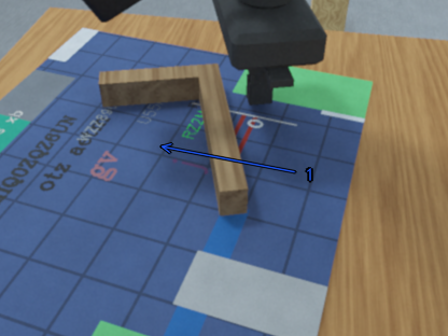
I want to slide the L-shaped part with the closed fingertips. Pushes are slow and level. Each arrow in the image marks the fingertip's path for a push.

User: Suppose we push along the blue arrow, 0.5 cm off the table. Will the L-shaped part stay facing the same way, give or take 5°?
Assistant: No

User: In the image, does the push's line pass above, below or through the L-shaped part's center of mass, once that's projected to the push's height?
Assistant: Below it

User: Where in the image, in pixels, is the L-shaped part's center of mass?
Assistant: [192, 113]
